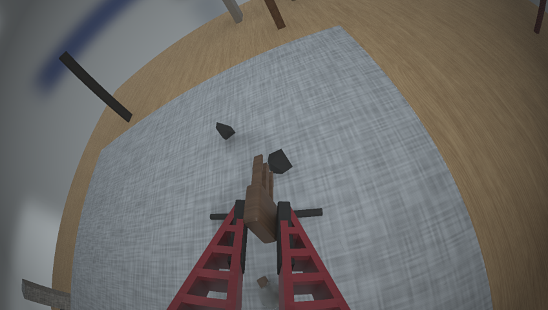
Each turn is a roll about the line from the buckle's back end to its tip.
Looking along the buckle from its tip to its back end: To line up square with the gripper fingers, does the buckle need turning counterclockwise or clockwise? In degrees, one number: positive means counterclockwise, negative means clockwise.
27
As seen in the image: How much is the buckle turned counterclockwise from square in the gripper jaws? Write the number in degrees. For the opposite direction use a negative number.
27
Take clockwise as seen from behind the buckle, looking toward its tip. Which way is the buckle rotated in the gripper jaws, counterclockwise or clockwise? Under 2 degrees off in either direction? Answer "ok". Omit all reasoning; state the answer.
counterclockwise
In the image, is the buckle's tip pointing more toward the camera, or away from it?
away
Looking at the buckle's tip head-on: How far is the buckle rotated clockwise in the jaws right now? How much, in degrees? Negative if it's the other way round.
27
